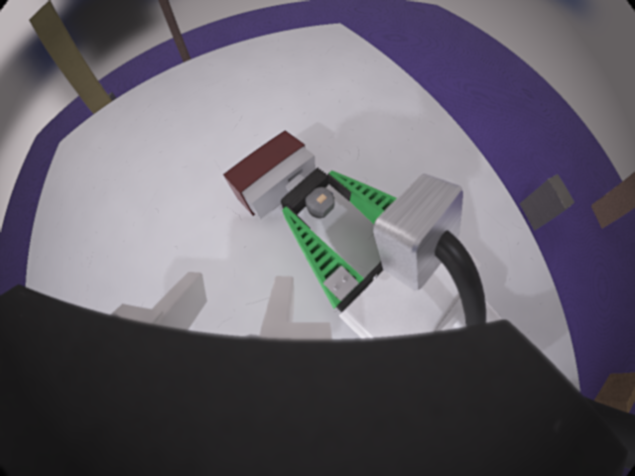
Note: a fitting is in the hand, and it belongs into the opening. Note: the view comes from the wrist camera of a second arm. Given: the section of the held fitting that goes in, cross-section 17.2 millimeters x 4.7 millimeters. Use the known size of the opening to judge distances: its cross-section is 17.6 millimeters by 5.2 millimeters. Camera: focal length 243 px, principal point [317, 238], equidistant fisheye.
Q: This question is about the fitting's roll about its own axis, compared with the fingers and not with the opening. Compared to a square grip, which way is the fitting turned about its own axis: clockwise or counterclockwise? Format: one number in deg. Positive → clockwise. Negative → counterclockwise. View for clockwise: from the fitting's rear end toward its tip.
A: 0

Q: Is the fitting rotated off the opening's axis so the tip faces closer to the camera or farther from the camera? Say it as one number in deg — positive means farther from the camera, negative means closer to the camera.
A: -1

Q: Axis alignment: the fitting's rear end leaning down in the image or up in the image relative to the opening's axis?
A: up

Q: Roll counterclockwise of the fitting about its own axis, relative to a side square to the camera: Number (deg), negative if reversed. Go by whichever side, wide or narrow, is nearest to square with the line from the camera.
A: -22

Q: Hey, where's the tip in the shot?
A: [292, 181]

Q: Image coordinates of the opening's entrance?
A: [295, 175]

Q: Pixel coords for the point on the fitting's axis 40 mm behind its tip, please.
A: [326, 208]

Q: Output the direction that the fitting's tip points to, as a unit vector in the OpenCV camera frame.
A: [-0.73, -0.63, 0.27]

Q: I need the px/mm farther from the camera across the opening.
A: 0.6

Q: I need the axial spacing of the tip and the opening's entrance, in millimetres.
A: 3 mm

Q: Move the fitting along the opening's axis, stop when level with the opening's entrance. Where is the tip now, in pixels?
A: [290, 179]
